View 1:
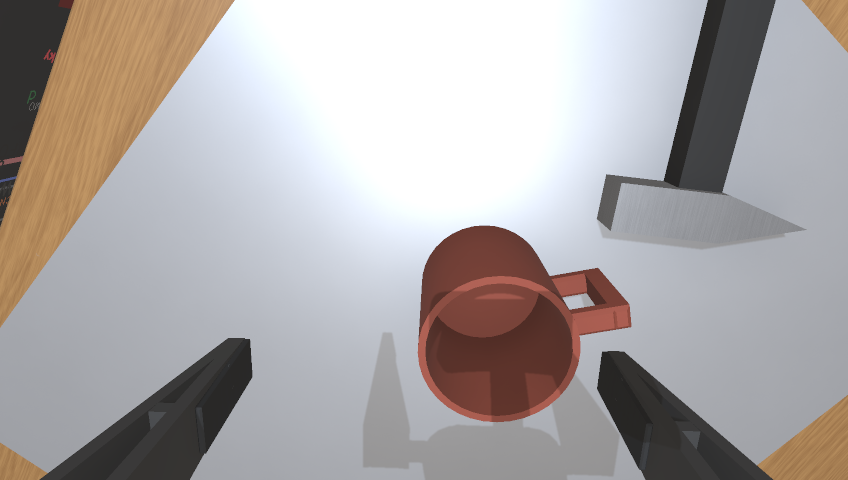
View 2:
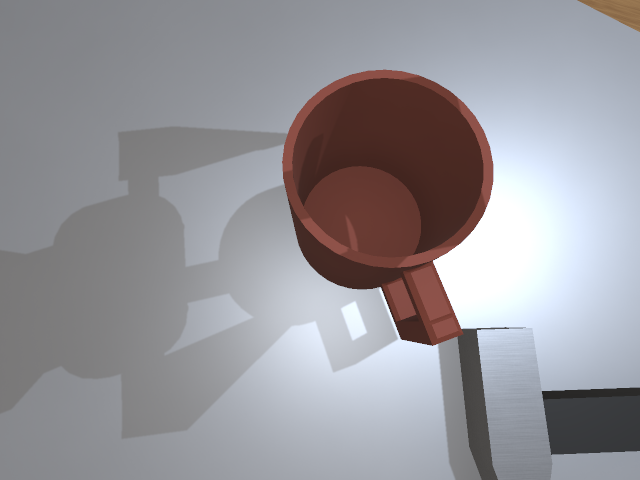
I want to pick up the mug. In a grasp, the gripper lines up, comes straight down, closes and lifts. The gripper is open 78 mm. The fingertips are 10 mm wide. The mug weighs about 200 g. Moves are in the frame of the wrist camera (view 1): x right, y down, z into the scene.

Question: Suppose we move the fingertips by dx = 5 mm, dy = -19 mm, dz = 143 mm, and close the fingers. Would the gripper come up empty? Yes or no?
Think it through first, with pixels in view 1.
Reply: Open fingertips: (354, 255) and (514, 261)
Their height above the table: 59 mm
Way in: a finger hits the mug at (524, 286).
Answer: Yes

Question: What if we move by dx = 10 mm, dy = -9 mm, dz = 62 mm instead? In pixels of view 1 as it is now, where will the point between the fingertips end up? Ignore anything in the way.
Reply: (454, 296)
